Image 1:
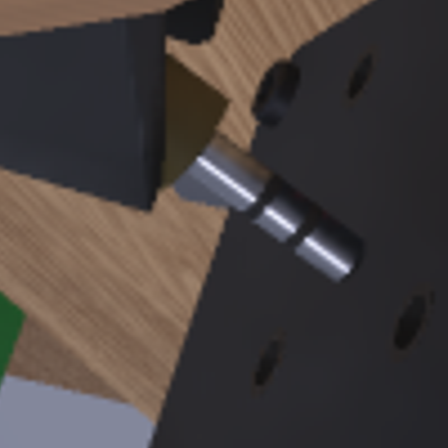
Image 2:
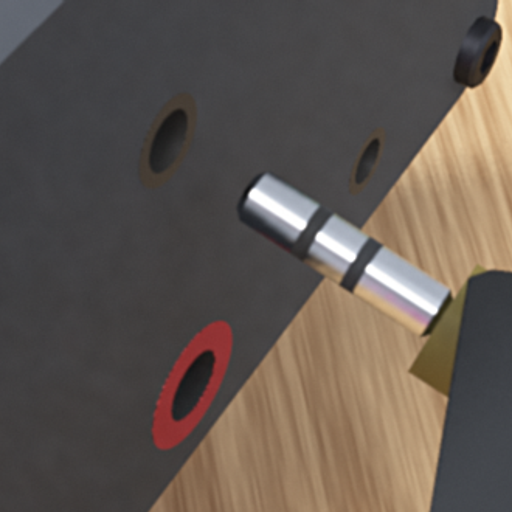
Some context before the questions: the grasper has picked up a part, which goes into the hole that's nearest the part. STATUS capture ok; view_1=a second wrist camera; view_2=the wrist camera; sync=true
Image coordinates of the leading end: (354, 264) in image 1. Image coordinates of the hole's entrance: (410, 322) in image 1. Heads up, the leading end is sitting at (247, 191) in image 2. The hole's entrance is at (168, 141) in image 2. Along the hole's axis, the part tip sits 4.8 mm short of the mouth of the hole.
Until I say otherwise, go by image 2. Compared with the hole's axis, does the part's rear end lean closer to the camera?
No

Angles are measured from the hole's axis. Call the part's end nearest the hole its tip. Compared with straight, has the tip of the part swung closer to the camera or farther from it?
closer

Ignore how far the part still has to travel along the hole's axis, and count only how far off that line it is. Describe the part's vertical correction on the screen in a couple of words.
Move it up

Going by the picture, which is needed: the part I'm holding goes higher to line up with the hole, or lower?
higher

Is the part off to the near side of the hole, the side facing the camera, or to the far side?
far

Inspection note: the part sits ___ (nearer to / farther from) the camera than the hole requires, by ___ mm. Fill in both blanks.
Farther from, 3 mm

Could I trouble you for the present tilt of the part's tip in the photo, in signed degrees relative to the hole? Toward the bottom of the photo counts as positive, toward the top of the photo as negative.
-8°

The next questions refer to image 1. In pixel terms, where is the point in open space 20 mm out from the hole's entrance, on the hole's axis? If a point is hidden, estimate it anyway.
(152, 211)

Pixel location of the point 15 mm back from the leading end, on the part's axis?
(183, 135)

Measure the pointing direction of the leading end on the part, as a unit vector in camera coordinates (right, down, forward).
[0.78, 0.58, 0.22]

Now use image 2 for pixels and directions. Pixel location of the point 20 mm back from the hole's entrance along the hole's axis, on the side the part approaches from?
(466, 281)

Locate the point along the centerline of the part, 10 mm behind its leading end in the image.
(386, 281)

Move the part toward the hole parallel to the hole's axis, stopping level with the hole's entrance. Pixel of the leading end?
(180, 159)

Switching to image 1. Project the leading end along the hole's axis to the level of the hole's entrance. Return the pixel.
(414, 291)

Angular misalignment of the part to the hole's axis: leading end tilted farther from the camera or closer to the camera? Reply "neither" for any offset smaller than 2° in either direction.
Closer

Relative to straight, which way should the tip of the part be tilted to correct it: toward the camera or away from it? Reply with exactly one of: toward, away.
away

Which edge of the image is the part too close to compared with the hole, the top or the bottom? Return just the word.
top

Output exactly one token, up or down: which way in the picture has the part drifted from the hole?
up
